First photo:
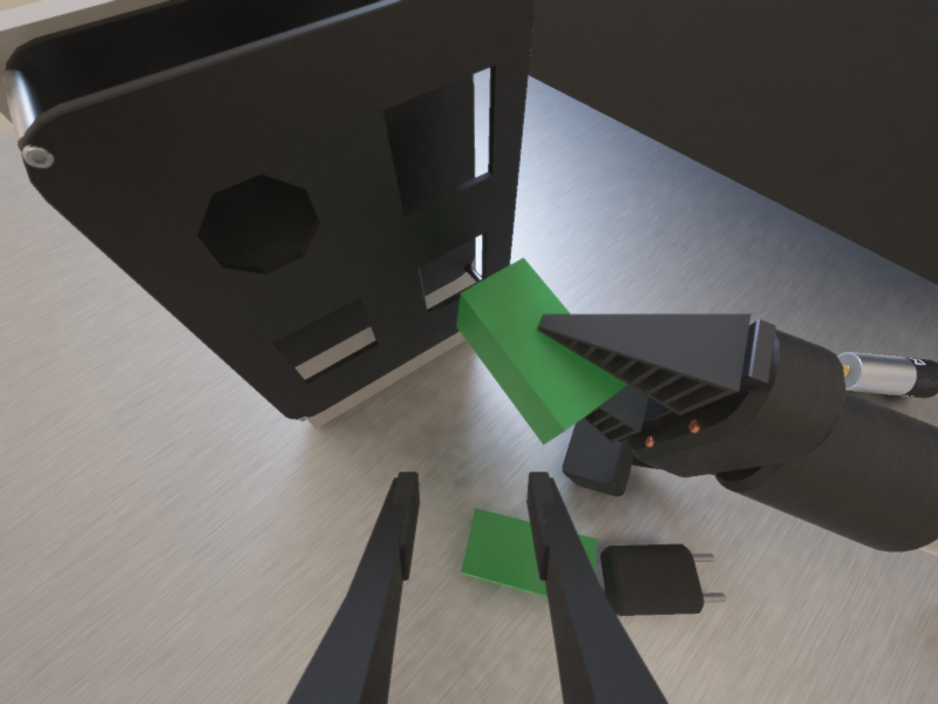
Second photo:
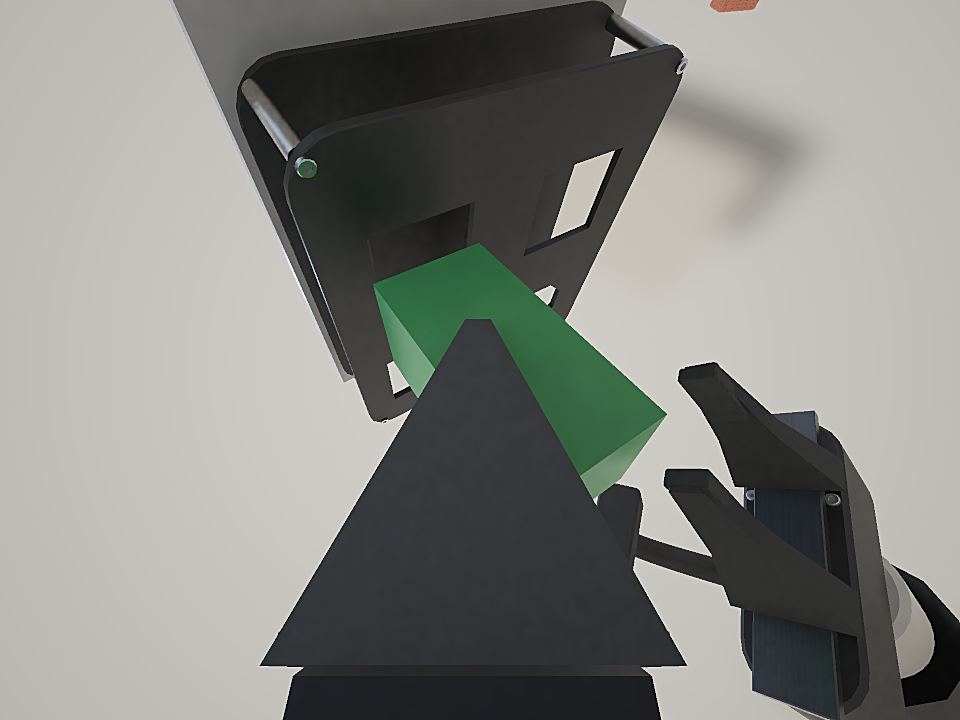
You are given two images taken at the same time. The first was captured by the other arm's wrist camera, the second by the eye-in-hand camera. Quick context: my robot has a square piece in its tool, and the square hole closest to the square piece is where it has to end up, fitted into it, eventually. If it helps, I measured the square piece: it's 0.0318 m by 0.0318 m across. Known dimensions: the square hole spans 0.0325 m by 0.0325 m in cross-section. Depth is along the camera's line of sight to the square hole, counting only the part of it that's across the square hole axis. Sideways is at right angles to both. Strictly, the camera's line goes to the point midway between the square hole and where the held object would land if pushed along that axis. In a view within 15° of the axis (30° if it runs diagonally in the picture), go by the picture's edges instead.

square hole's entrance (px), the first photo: (455, 276)
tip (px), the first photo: (488, 293)
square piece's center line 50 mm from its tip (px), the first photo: (559, 385)
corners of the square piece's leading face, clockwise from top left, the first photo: (460, 293), (523, 257), (510, 294), (456, 326)
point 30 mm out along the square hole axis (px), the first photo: (495, 321)
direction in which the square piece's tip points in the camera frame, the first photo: [-0.57, -0.78, 0.26]
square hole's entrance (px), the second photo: (425, 263)
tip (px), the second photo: (434, 306)
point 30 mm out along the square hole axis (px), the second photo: (477, 331)
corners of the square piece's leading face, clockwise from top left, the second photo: (372, 284), (479, 242), (479, 322), (394, 362)
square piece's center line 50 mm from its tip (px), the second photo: (540, 433)
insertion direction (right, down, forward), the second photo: [-0.55, -0.75, 0.37]
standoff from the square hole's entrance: 16 mm
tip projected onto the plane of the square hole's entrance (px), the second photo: (407, 270)
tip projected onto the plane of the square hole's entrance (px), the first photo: (467, 270)
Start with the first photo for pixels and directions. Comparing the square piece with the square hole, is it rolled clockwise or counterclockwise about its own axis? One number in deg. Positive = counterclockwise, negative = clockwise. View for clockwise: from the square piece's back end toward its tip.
0
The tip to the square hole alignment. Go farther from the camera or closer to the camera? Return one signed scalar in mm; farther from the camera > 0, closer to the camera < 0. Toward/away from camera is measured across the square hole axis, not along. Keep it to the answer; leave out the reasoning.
-3
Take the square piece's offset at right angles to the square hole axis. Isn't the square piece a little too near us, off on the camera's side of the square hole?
No
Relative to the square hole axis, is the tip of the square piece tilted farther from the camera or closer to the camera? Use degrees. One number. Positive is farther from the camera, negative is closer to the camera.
-10
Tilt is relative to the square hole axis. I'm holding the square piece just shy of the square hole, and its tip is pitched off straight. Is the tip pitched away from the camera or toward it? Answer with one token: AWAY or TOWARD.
TOWARD
